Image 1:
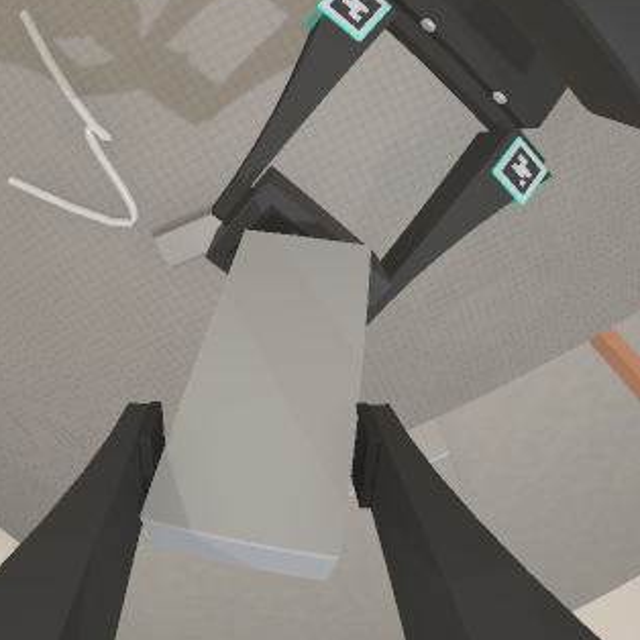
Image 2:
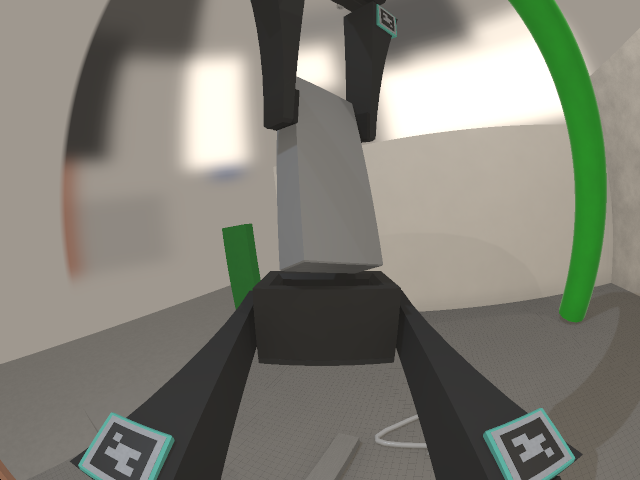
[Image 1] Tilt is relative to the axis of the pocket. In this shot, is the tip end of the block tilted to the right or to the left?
It's tilted to the right.
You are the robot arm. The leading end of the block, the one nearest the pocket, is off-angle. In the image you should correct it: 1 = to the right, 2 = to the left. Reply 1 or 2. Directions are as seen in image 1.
2
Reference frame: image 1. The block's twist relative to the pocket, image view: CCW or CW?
CCW
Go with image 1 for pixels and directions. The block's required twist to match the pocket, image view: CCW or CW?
CW
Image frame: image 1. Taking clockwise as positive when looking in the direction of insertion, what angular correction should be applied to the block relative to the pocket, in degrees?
37°
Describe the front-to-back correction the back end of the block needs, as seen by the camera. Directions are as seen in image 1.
Leaning toward the camera
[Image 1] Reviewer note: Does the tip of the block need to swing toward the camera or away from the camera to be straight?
The tip needs to swing 18° away from the camera.
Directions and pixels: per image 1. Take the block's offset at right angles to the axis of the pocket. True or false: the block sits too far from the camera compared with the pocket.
False
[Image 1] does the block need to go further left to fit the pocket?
yes
